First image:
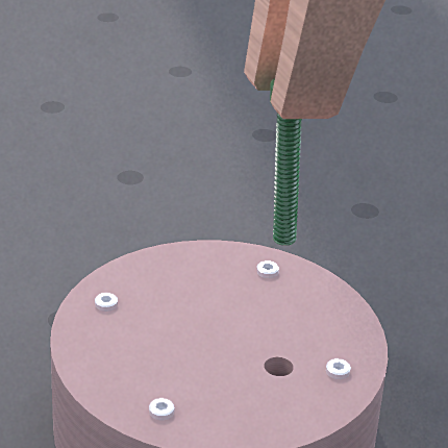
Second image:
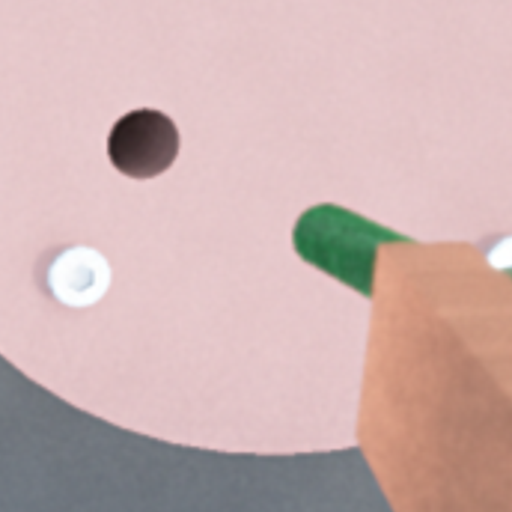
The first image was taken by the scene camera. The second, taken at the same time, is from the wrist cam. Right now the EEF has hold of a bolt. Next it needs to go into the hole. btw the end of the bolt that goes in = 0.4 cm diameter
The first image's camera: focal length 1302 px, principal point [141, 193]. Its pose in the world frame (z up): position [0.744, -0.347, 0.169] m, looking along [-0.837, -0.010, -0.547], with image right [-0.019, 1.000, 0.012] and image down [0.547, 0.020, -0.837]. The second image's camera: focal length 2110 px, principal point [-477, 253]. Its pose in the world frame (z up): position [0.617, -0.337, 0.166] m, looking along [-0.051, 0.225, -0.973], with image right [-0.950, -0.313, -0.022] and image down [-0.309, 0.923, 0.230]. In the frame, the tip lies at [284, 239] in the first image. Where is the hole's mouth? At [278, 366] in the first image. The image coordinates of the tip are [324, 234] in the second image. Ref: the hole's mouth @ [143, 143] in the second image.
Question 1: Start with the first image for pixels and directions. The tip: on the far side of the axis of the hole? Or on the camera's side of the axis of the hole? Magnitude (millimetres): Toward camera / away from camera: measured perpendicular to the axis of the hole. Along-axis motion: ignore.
Far side, 4.4 mm

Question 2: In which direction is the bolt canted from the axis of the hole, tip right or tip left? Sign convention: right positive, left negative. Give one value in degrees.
+2

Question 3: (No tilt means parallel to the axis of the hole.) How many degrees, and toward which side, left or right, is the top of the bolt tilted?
2 degrees, left

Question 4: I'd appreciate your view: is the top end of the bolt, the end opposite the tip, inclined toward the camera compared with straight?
Yes

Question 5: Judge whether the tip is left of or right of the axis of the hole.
Left
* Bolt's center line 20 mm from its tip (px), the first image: [288, 138]
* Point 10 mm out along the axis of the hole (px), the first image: [282, 321]
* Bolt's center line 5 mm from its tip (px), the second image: [352, 249]
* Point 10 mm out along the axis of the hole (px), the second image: [183, 171]
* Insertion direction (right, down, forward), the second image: [0.02, -0.23, 0.97]
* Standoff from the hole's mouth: 23.9 mm
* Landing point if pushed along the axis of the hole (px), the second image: [205, 158]
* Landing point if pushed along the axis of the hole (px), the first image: [274, 349]

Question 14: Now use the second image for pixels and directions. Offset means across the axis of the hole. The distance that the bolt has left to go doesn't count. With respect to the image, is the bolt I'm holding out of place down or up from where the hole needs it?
down
